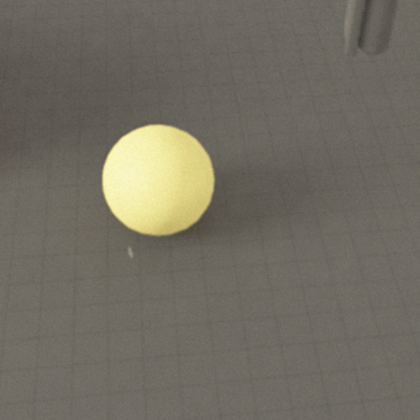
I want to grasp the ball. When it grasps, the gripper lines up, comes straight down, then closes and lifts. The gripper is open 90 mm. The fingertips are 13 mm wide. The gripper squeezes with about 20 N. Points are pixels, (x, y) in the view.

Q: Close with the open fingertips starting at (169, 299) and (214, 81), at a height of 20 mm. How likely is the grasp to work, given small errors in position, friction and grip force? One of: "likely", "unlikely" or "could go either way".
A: could go either way
